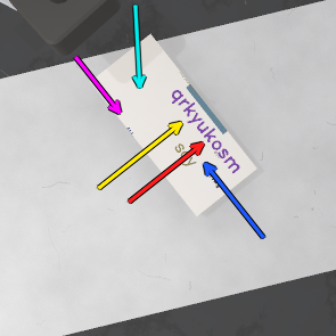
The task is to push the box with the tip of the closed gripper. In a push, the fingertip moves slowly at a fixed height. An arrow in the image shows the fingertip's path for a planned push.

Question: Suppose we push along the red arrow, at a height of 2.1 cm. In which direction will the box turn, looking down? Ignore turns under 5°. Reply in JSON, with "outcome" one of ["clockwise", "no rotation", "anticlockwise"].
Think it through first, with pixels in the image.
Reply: The push goes from (129, 201) to (201, 144).
In the image, it goes mostly right.
The center of mass is at (174, 127).
The push's line passes below the center of mass.
Pushing right, below the center of mass, turns it counterclockwise.
Answer: {"outcome": "anticlockwise"}
